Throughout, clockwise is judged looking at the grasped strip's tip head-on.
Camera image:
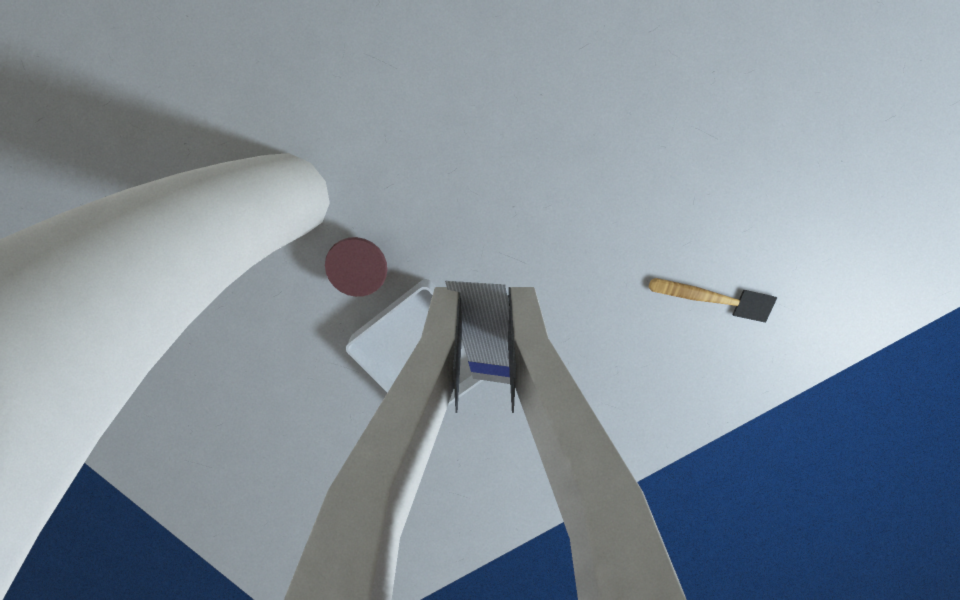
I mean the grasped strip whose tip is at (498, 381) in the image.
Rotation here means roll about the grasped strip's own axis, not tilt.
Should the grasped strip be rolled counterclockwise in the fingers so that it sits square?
no
